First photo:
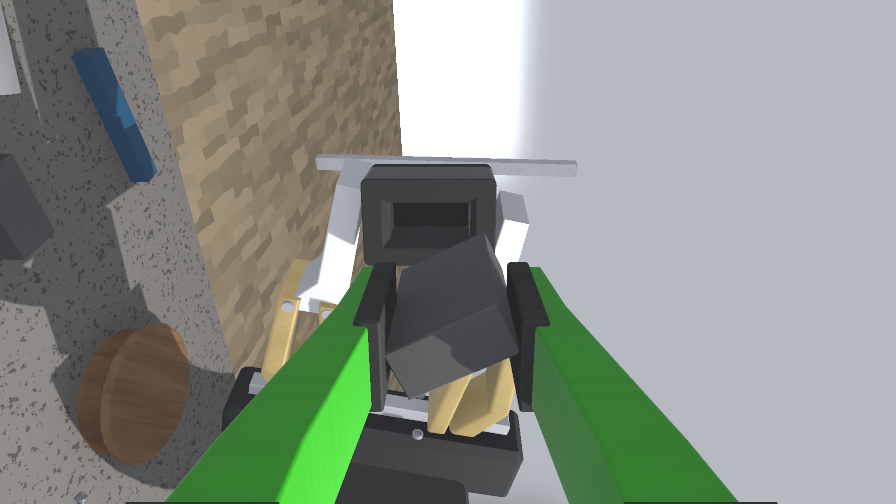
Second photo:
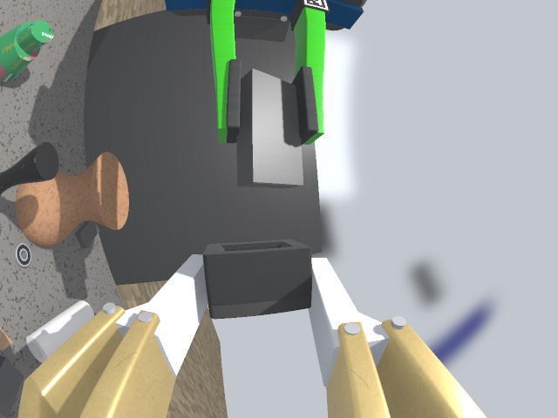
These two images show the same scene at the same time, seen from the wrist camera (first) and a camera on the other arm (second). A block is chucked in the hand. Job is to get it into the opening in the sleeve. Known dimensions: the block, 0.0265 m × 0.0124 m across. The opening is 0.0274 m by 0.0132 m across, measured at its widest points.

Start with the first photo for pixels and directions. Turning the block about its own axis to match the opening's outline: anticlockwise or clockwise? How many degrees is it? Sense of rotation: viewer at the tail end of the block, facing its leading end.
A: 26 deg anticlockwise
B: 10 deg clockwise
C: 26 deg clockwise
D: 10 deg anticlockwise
C

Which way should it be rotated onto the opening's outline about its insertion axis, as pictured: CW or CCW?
CW

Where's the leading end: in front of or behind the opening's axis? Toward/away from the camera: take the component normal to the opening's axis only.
behind

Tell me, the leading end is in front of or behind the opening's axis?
behind

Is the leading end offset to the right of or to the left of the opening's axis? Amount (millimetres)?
8 mm right

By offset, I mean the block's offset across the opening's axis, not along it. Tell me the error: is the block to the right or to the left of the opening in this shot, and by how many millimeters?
To the right, 8 millimeters

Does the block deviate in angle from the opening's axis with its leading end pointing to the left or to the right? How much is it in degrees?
0 deg

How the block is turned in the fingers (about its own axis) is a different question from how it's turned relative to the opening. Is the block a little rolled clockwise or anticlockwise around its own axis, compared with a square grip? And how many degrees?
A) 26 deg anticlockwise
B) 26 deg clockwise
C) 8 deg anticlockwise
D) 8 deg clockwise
A
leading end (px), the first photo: (451,268)
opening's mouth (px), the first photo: (429,223)
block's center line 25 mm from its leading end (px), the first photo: (452,303)
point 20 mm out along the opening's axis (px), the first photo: (426,241)
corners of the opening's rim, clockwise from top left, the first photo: (386,204), (470,204), (470,242), (388,242)
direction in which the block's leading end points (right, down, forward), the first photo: [0.00, -0.32, 0.95]
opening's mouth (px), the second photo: (254,246)
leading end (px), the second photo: (271,186)
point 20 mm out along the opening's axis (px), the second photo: (252,201)
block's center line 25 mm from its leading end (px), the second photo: (269,131)
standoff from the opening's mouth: 26 mm
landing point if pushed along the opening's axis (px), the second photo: (273,247)
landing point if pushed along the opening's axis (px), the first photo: (451,241)

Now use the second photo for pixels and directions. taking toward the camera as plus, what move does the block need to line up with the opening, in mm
-5 mm

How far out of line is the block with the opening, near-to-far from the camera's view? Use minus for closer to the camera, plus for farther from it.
-5 mm
